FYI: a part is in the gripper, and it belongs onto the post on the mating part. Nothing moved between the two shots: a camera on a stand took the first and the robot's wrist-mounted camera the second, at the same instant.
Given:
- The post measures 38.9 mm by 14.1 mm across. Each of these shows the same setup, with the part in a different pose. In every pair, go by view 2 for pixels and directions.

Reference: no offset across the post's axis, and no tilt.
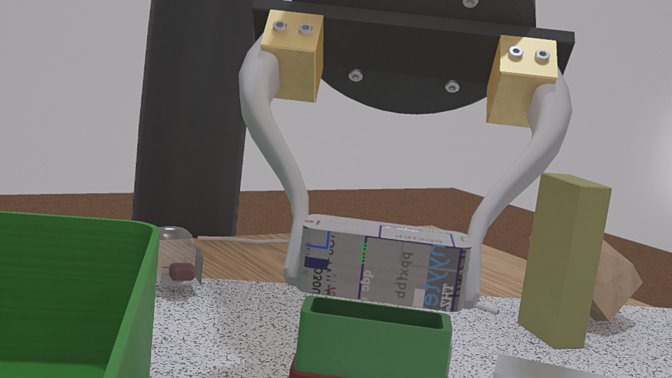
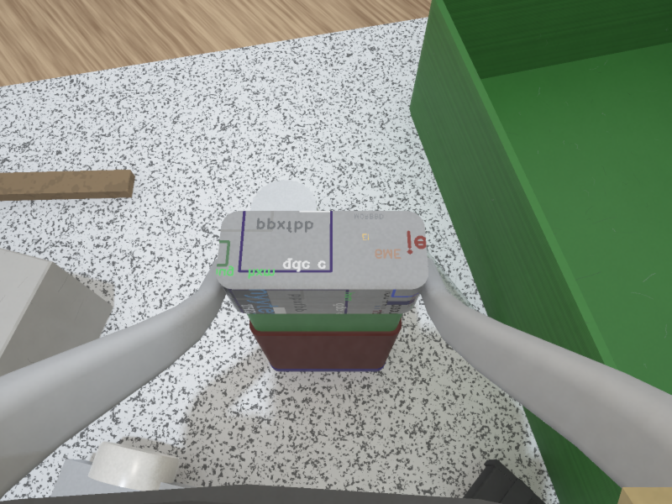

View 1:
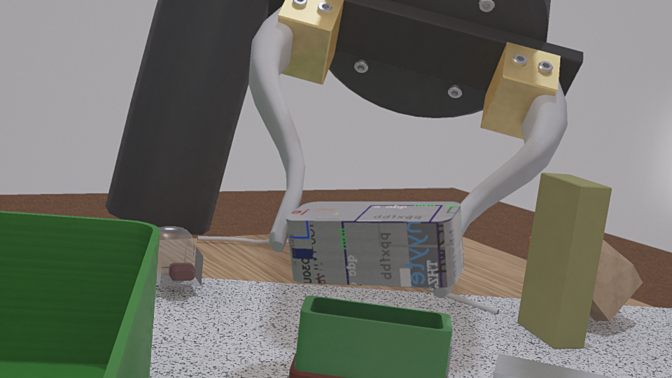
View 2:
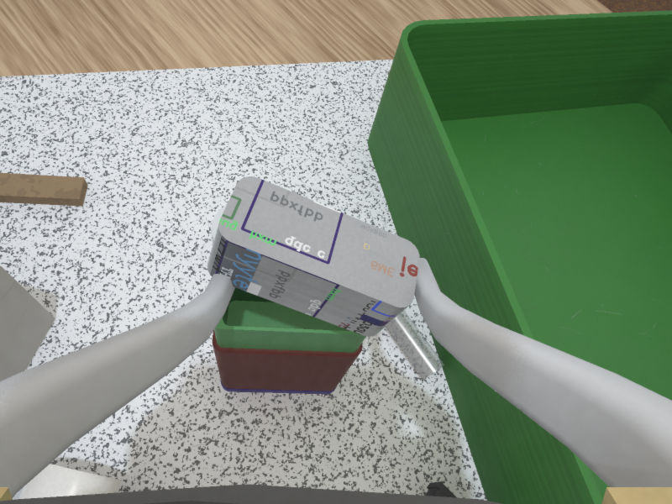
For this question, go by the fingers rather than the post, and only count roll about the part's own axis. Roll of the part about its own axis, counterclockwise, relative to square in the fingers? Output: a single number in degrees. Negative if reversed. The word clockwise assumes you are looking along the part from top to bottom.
-13
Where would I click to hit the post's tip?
(294, 304)
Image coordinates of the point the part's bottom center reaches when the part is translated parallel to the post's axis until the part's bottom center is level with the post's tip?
(298, 295)
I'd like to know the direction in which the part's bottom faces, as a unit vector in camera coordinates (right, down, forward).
[-0.34, 0.50, 0.80]

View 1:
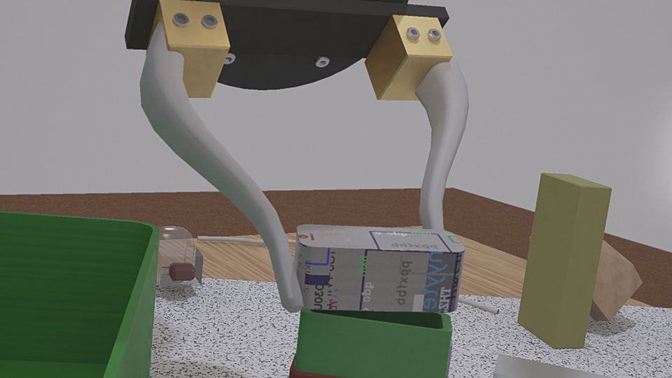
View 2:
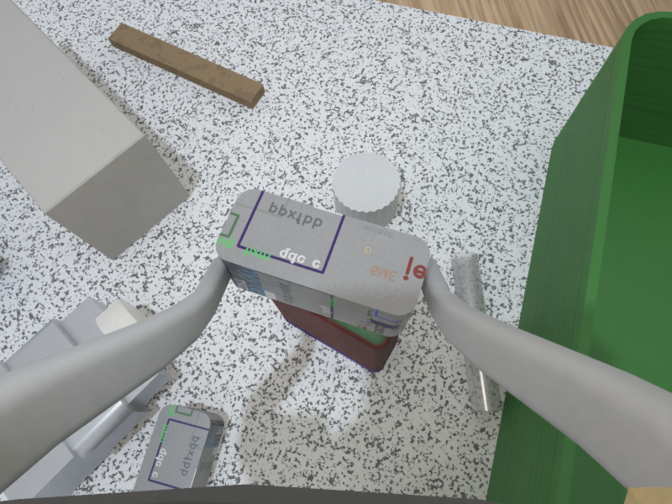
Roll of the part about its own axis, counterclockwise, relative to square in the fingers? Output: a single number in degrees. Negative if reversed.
-19
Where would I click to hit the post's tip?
(325, 270)
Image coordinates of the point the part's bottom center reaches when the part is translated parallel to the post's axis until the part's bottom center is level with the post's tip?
(325, 281)
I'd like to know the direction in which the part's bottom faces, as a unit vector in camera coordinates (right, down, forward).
[0.00, 0.41, 0.91]

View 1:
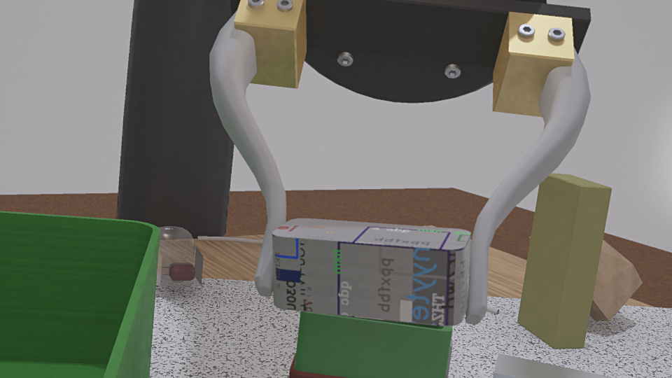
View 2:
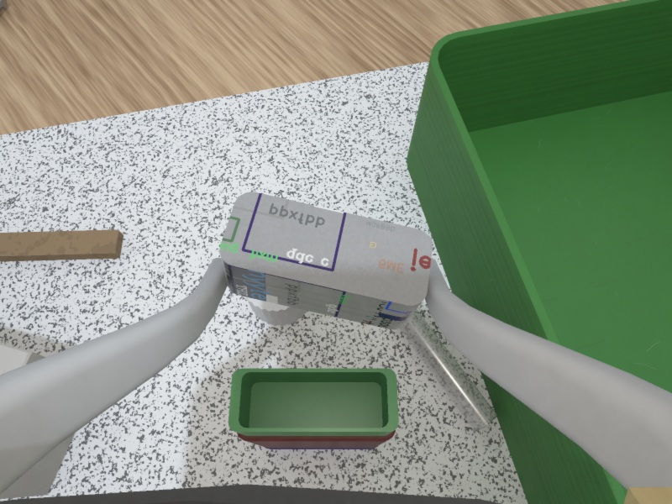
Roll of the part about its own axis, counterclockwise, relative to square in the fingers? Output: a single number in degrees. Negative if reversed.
-11
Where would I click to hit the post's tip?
(313, 399)
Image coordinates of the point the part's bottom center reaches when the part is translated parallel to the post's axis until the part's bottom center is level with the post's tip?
(322, 292)
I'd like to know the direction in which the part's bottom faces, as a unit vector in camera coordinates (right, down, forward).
[-0.11, 0.43, 0.89]

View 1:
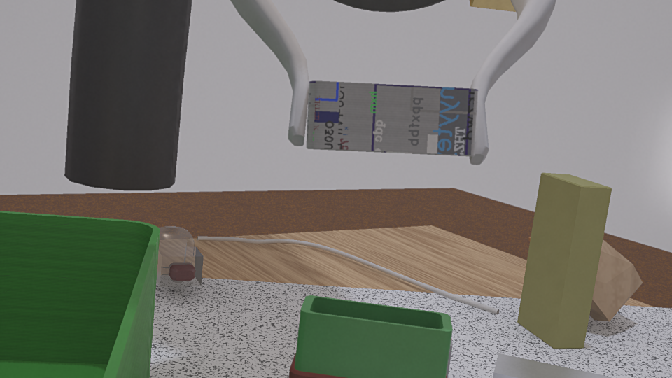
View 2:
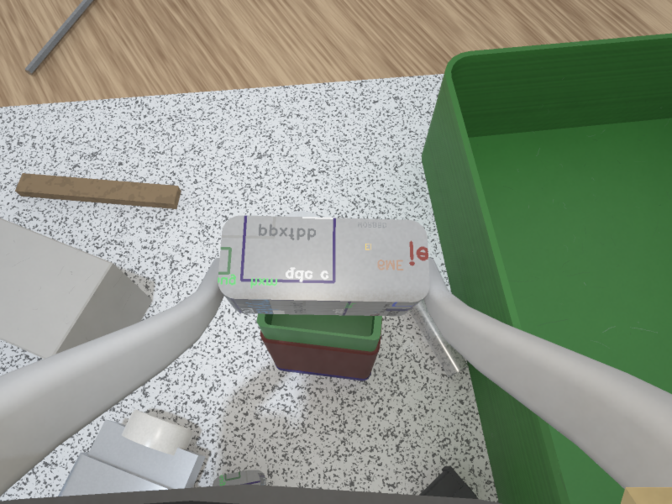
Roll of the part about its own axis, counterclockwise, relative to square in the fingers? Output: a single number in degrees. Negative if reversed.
0
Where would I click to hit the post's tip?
(320, 311)
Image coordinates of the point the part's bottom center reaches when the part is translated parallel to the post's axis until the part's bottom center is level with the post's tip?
(325, 325)
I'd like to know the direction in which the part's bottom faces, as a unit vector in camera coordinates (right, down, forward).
[-0.06, 0.30, 0.95]
